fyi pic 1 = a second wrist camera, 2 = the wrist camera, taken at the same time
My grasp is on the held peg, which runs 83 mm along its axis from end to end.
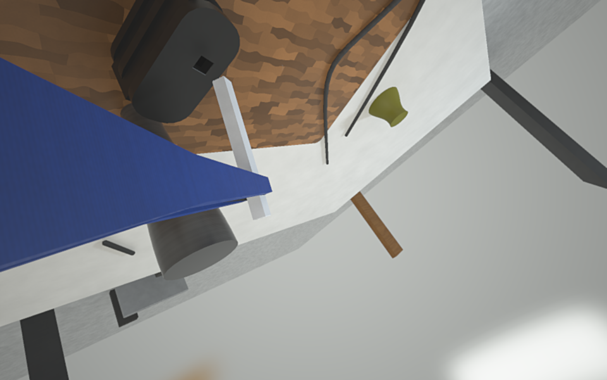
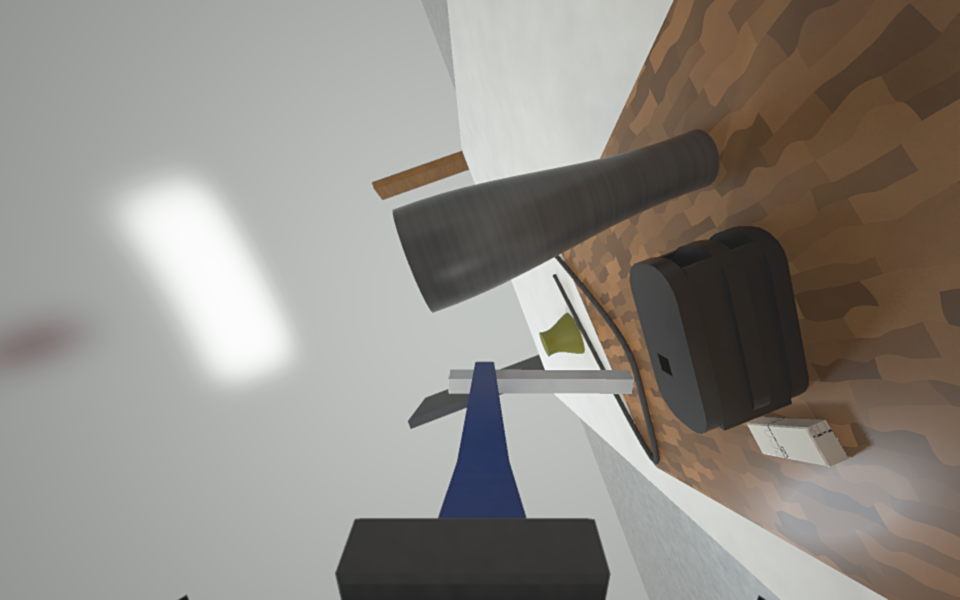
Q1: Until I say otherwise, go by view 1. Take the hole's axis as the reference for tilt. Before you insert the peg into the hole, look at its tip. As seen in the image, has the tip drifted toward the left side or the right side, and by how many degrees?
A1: The right side, 15 degrees
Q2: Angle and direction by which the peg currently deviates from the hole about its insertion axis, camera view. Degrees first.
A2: 11° clockwise
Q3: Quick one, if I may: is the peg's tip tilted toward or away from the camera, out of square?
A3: Toward
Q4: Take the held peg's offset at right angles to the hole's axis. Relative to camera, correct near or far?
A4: Near
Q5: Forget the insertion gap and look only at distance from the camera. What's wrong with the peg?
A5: Too far from the camera.
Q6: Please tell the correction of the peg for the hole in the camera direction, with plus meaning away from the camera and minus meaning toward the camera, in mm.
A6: -1.1 mm
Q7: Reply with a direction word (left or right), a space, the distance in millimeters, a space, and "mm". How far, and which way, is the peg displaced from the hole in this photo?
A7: right 4.3 mm
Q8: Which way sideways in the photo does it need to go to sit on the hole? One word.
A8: left
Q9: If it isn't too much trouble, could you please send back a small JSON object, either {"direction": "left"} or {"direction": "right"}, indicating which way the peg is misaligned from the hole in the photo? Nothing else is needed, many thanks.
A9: {"direction": "right"}
